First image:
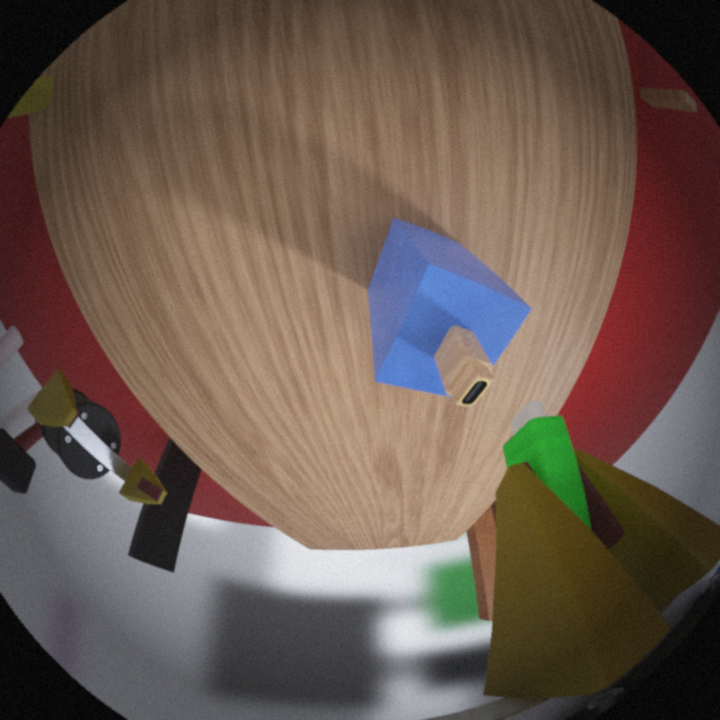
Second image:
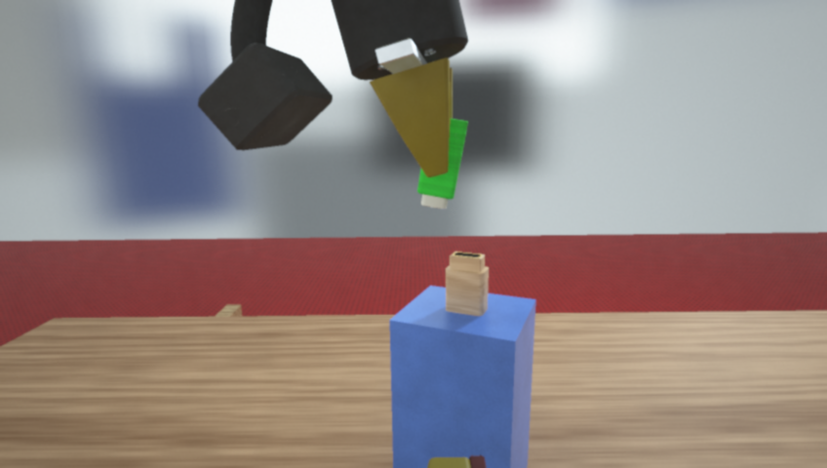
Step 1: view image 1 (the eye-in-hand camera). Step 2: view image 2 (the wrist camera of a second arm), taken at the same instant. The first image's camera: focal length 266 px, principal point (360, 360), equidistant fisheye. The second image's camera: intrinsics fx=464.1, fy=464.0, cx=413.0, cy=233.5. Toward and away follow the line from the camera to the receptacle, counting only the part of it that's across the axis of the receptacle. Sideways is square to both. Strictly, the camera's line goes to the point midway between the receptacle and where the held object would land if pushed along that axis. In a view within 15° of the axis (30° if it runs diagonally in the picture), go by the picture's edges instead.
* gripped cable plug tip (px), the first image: (525, 412)
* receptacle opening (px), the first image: (474, 393)
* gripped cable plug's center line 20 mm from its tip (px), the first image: (543, 480)
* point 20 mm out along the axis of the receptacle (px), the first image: (491, 436)
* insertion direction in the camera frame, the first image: [-0.01, -0.64, 0.77]
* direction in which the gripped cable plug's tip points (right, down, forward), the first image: [0.03, -0.77, 0.64]
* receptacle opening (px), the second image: (467, 255)
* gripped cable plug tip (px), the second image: (433, 206)
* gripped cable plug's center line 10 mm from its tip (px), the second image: (437, 187)
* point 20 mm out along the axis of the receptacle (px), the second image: (467, 216)
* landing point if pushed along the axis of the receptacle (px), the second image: (433, 252)
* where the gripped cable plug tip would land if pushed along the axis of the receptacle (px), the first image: (495, 357)
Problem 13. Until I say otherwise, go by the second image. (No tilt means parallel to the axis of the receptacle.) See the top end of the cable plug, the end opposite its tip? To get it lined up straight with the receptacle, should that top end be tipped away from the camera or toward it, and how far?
Away from the camera, 3 degrees.
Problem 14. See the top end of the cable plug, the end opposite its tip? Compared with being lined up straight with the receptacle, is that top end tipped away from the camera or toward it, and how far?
Toward the camera, 3 degrees.
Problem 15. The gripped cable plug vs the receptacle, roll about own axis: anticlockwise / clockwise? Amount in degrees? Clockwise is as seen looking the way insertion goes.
anticlockwise, 17°
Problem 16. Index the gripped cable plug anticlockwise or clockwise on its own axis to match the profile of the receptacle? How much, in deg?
clockwise, 17°
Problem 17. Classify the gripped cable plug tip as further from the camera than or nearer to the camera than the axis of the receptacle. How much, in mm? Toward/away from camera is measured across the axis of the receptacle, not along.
further, 3.6 mm
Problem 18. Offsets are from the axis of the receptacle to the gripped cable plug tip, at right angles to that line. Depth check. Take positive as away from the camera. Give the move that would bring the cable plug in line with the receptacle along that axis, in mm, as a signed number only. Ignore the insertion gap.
-3.6
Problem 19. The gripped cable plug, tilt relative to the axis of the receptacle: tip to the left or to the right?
left
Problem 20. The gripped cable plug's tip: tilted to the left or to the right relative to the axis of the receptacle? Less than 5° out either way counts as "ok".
left
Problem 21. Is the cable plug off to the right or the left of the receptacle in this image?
The left
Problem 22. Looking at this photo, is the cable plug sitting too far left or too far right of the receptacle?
It's sitting too far left.
